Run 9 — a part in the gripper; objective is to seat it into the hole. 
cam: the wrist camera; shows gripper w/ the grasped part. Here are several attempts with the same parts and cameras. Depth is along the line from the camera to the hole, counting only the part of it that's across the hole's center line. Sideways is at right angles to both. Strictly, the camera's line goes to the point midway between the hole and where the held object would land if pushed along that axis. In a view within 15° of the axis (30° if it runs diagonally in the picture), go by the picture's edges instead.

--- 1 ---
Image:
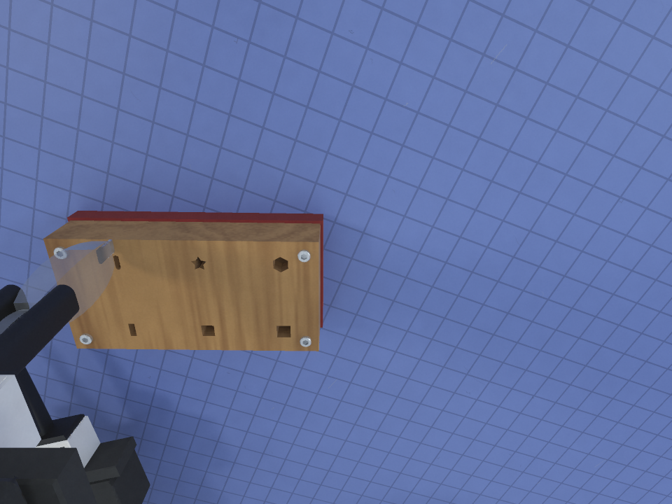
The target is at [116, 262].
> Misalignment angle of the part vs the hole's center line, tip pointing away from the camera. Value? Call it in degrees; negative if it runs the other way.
3.6
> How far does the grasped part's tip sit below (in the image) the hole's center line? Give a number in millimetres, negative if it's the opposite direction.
-6
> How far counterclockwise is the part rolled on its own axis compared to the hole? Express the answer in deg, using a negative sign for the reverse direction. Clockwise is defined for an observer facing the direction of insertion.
0.8
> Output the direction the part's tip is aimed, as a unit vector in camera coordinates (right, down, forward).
[-0.05, -0.40, 0.92]

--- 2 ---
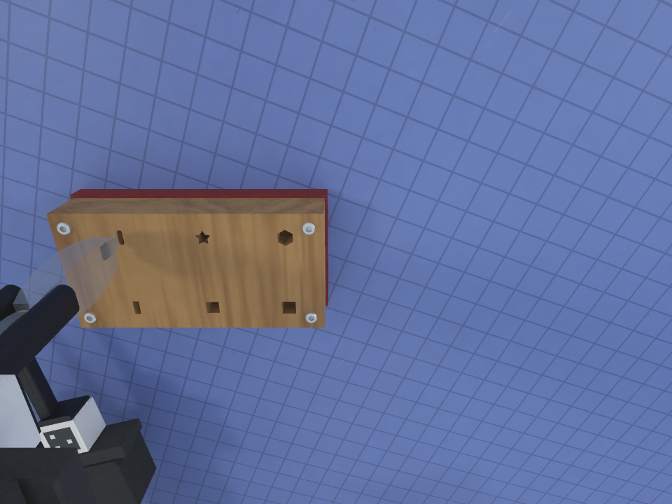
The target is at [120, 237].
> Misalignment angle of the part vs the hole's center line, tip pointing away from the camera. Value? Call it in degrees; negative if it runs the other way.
0.0
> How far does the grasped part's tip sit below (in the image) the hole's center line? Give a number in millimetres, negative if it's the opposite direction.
0
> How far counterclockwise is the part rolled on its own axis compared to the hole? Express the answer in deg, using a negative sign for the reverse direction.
0.0
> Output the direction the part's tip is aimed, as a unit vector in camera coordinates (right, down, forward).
[0.00, -0.44, 0.90]

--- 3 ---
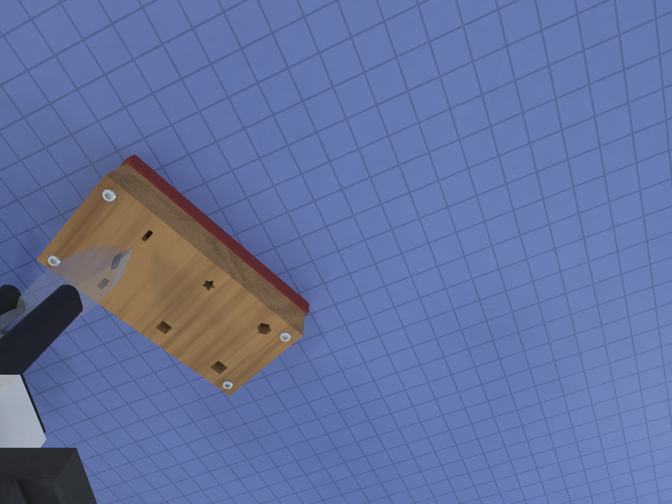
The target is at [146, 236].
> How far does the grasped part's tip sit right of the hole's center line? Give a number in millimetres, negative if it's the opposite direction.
0
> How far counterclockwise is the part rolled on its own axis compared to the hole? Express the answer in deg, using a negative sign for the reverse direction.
20.0
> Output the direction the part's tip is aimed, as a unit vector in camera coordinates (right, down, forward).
[0.10, -0.34, 0.94]

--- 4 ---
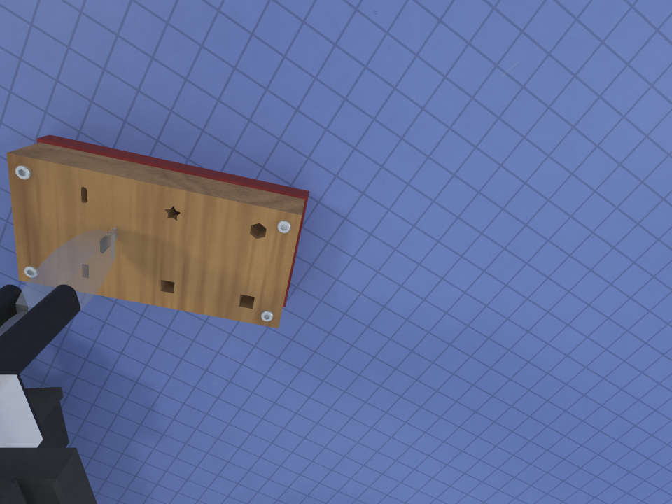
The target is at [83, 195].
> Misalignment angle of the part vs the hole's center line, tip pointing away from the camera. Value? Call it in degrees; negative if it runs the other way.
-3.3
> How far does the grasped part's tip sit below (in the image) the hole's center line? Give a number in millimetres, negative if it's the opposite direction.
17
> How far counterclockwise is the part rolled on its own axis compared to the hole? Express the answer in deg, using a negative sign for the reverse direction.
-1.4
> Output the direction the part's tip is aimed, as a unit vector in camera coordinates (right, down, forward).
[0.01, -0.50, 0.87]
